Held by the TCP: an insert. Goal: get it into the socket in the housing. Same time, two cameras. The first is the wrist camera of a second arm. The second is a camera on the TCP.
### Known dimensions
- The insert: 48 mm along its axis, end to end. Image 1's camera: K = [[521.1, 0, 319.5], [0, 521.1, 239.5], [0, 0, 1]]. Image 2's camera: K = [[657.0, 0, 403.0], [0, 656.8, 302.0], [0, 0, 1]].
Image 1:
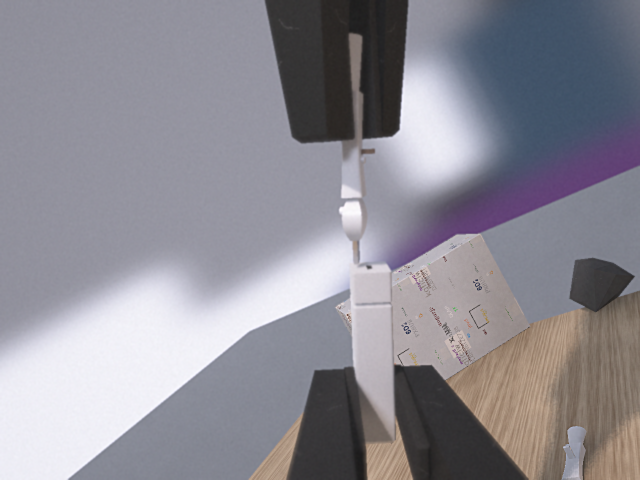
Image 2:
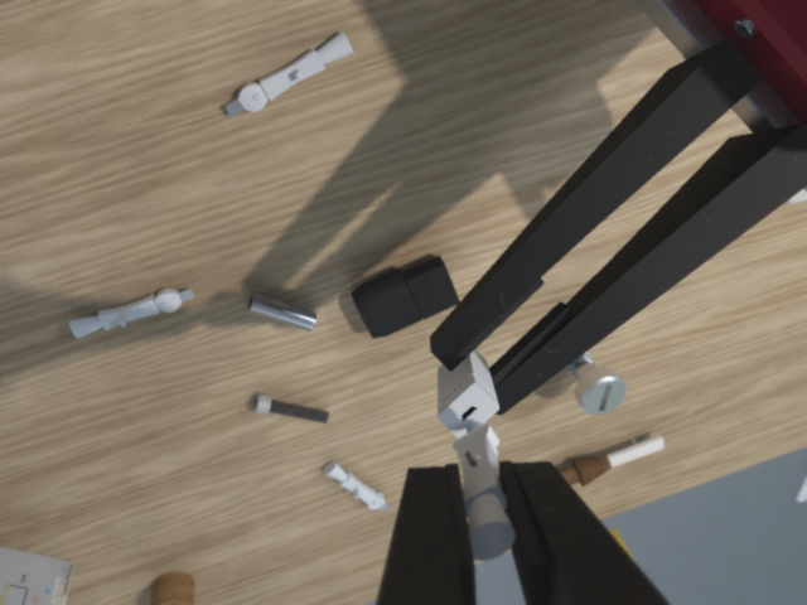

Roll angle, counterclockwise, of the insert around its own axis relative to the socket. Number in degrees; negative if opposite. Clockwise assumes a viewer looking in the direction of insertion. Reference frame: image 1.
-13
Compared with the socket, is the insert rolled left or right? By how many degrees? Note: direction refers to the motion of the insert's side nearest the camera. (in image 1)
Left, 13°
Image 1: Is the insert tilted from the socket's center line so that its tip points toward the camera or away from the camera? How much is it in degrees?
0°
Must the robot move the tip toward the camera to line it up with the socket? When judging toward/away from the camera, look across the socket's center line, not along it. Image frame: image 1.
Yes
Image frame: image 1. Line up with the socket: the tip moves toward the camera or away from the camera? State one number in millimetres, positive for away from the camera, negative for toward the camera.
-1
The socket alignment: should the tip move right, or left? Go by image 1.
Right
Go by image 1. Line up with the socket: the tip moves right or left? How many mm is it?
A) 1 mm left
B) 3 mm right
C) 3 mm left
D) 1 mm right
B
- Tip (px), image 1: (357, 263)
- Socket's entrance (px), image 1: (369, 267)
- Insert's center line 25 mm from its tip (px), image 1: (352, 148)
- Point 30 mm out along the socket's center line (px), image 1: (364, 127)
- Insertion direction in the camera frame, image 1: [0.05, 0.99, 0.15]
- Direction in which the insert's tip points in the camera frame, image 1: [0.05, 0.99, 0.15]
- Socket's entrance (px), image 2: (468, 412)
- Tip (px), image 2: (473, 425)
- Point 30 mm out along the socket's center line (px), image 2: (476, 471)
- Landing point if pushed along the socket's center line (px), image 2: (472, 424)
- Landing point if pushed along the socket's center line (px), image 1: (357, 266)
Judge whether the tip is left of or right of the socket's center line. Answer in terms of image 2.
Right
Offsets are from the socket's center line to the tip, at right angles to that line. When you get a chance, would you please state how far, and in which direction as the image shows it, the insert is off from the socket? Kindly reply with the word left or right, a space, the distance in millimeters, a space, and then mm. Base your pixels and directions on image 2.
right 1 mm
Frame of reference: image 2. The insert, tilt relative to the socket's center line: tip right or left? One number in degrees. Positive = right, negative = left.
0
